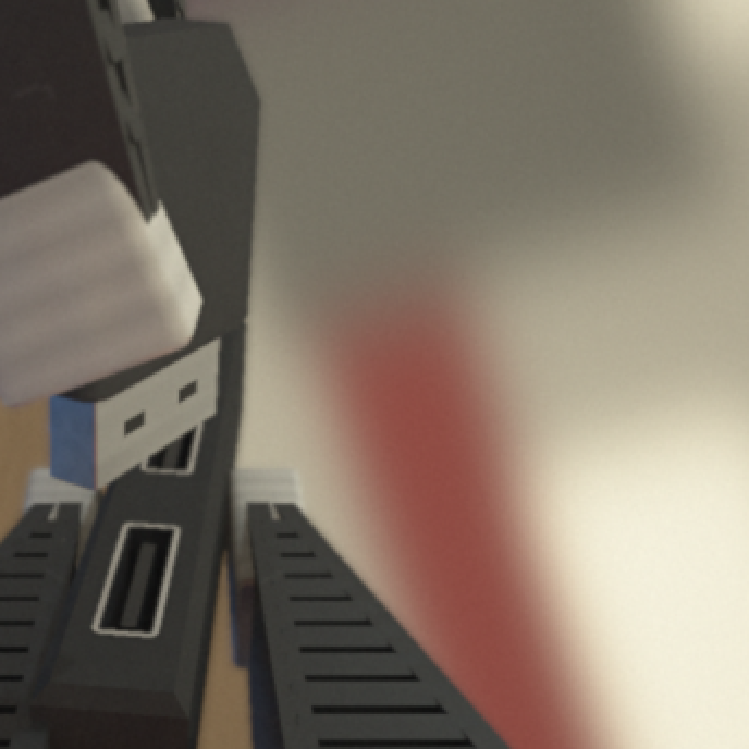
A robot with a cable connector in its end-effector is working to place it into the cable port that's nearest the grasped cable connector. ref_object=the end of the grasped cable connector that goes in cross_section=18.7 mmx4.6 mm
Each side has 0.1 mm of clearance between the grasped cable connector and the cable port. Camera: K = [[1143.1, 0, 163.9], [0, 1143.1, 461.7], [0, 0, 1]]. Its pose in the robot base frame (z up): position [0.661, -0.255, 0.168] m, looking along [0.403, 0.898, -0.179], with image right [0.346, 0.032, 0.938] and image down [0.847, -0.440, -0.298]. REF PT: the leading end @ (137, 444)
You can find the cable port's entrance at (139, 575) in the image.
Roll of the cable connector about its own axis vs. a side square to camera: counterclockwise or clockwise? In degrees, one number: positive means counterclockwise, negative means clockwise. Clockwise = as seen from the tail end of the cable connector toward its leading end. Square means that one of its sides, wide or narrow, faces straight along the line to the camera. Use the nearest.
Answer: -33
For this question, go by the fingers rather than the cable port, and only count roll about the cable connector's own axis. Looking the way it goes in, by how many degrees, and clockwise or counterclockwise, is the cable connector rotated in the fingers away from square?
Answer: It's rotated 26° clockwise away from square.
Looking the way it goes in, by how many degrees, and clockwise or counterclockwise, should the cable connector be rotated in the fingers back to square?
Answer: It should be rotated 26° counterclockwise back to square.
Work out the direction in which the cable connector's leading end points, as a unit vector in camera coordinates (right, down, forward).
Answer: [-0.02, 0.90, 0.44]
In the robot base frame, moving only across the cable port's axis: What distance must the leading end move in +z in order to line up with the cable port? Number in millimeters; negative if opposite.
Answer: 0.0
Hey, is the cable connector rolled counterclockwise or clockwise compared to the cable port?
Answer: Clockwise
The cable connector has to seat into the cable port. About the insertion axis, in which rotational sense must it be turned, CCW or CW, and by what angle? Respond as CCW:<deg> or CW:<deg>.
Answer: CCW:26
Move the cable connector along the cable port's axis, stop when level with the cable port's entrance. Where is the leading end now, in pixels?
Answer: (136, 605)
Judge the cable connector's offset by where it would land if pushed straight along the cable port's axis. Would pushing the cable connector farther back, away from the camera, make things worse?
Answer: No
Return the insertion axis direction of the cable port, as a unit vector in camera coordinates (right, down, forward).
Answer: [-0.02, 0.90, 0.44]
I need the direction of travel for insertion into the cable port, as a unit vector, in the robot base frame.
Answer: [0.93, 0.00, -0.36]
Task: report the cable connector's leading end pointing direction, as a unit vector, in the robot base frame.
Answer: [0.93, 0.00, -0.37]
